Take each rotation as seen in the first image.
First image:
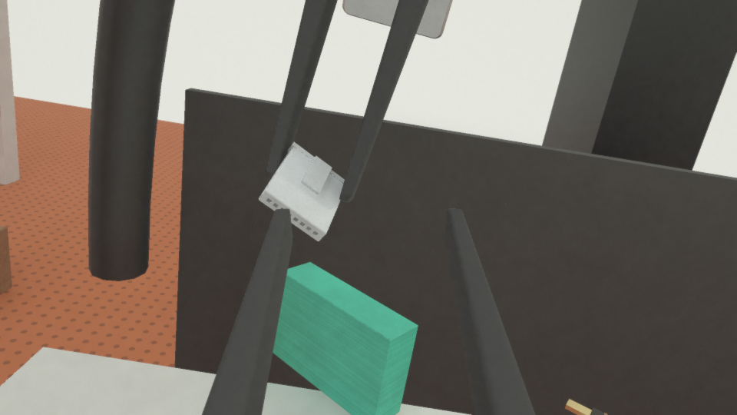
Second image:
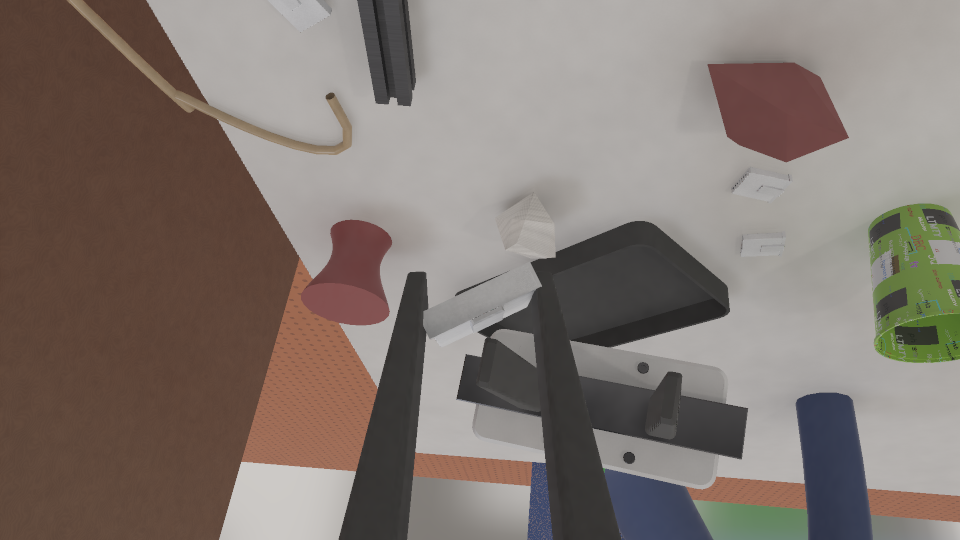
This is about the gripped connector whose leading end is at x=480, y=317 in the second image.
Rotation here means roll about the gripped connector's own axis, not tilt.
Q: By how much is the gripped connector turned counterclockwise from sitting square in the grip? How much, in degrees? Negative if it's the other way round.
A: -25
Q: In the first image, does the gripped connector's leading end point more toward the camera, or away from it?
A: Toward
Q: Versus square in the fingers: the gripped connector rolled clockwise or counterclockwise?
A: Clockwise
